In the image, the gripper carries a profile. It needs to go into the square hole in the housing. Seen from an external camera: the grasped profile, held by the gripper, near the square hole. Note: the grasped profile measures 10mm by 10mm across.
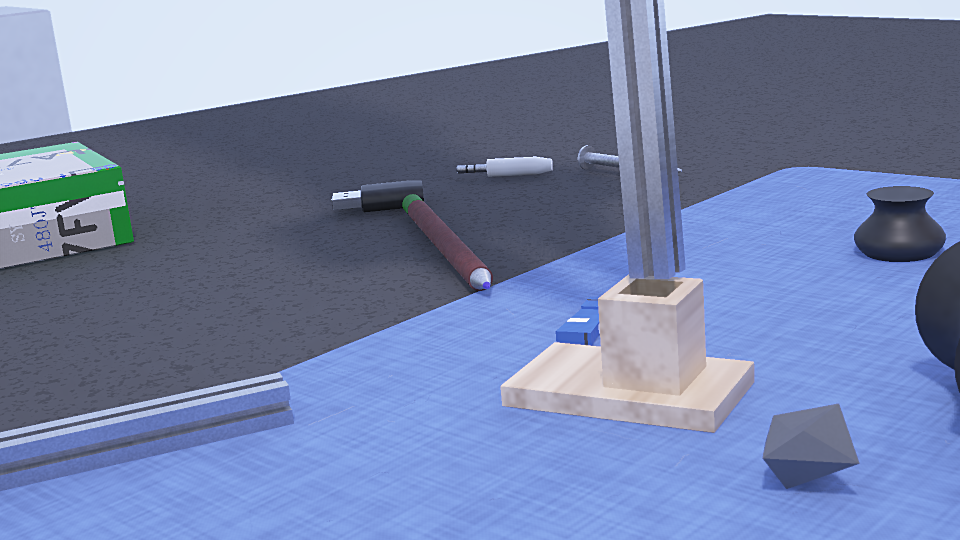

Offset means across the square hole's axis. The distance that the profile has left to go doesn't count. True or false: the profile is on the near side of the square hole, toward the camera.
False
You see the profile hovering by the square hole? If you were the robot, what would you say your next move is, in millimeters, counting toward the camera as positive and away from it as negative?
+4.8 mm
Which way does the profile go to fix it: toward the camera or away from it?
Toward the camera, 4.8 mm.
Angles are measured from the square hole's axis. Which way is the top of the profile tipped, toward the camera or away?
away
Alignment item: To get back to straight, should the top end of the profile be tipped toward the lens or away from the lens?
The top end should be tipped 5° toward the lens.
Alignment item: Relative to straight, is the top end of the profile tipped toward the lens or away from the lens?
The top end is tipped 5° away from the lens.
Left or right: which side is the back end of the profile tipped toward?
Left
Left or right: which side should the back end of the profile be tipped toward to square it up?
Right
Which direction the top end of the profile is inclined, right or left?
It is inclined to the left.
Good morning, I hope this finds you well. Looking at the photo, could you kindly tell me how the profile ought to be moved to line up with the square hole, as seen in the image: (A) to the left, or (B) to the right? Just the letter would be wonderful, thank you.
A
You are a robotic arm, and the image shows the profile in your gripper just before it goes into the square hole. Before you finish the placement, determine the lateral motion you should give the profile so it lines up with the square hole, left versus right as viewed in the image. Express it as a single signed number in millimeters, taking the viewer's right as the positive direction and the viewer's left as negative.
-1.7 mm
